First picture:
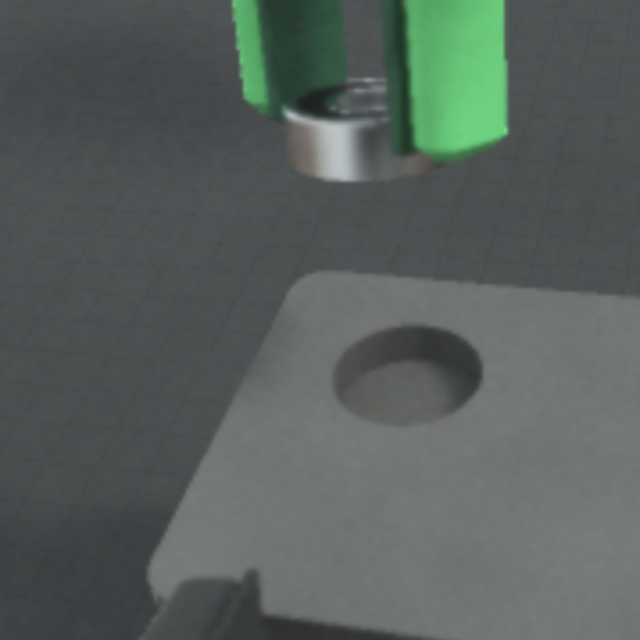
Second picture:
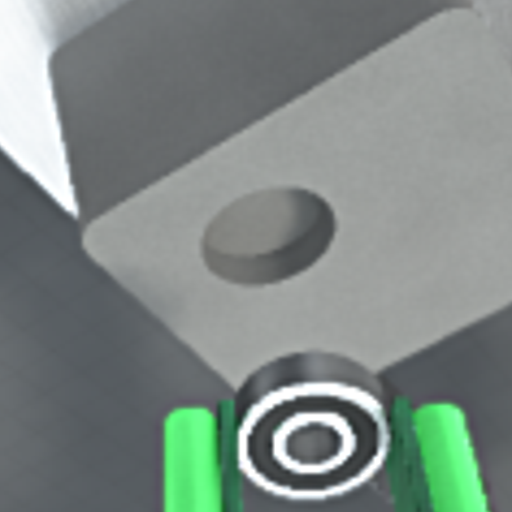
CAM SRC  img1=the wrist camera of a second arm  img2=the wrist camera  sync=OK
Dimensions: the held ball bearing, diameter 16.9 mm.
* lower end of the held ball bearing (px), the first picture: [373, 153]
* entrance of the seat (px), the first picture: [407, 373]
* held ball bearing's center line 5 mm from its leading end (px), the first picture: [369, 104]
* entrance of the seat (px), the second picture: [268, 238]
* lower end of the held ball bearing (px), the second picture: [308, 410]
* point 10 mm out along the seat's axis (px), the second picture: [288, 296]
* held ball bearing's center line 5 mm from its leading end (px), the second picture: [312, 441]
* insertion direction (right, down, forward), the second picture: [-0.19, -0.77, 0.61]
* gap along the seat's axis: 27.8 mm
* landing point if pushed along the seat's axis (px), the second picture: [252, 235]
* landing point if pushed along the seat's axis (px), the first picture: [399, 362]

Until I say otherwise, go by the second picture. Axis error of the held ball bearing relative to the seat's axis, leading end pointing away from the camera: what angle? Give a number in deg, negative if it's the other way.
13

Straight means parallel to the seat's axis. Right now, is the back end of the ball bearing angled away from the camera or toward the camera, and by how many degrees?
Toward the camera, 13 degrees

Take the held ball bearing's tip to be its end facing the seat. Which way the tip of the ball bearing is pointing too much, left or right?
It points too much to the right.

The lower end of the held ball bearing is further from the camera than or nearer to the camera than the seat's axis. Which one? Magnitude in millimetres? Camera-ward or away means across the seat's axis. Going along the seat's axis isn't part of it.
1.3 mm nearer

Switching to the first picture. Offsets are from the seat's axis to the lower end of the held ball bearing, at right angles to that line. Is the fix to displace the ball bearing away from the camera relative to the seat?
No
